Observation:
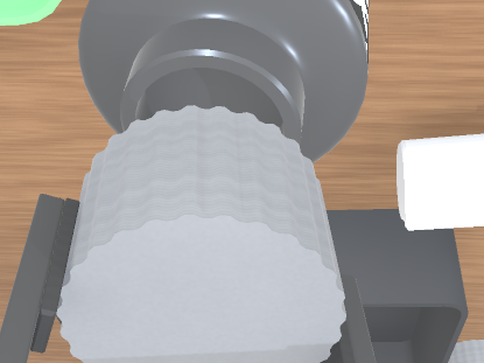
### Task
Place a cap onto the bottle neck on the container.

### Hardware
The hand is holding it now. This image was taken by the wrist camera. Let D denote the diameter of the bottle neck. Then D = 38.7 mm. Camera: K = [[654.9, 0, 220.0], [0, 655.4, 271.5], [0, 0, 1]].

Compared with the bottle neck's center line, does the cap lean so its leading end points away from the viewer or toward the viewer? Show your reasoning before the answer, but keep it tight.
Leading end at [202, 212]
20 mm back along its center line: [202, 291]
If it were straight, that would be at [183, 304]
The difference has a component of 13.0 px toward the viewer
At about 3.42 px/mm, that's 13.0 / 3.42 = 3.8 mm
Its tail end leans asin(3.8 / 20) = 11° that way, so its leading end points away from the viewer
Answer: Away

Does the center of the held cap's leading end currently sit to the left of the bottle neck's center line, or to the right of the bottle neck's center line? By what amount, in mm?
Right, 1.9 mm

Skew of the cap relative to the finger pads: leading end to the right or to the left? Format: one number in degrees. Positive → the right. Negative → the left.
0

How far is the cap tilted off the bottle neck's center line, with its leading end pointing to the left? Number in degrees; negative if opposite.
7

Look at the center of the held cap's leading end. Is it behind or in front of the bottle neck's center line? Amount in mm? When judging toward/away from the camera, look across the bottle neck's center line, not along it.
In front, 5.3 mm
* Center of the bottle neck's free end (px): [209, 131]
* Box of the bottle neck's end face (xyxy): [122, 55, 297, 192]
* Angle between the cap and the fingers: 0 deg
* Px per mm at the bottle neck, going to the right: 4.8
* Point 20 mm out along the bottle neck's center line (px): [194, 201]
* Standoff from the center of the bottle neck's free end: 26.9 mm
